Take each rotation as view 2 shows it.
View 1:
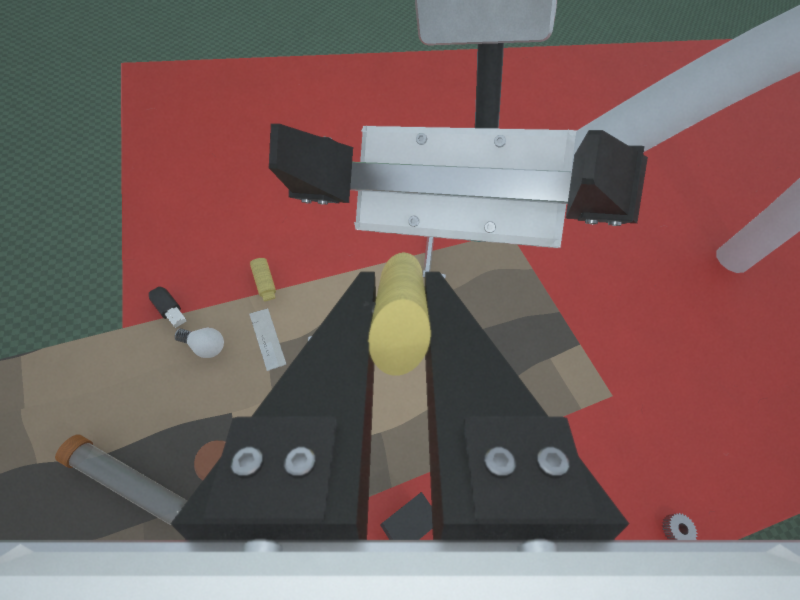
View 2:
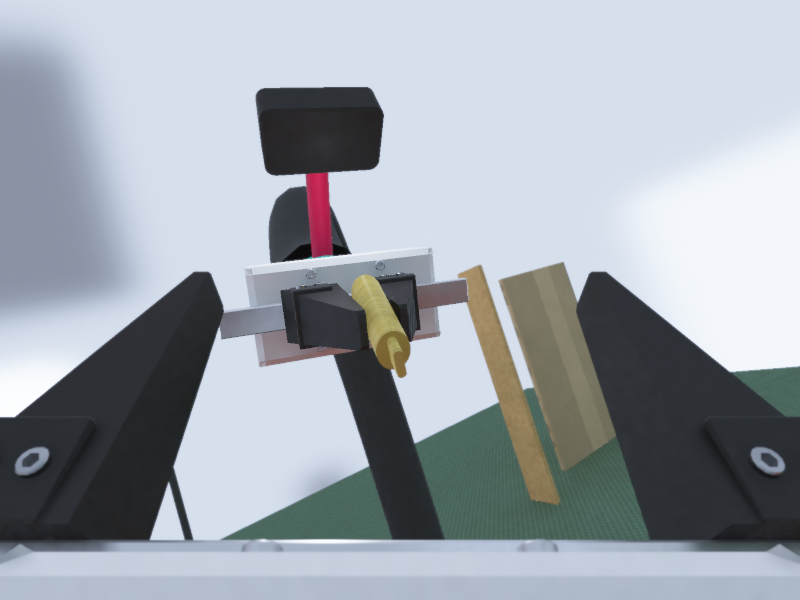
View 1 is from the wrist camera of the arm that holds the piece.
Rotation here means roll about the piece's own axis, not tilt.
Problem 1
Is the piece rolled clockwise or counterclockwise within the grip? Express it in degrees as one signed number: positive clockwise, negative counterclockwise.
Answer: -11
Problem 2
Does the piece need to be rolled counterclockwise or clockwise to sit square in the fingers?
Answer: clockwise
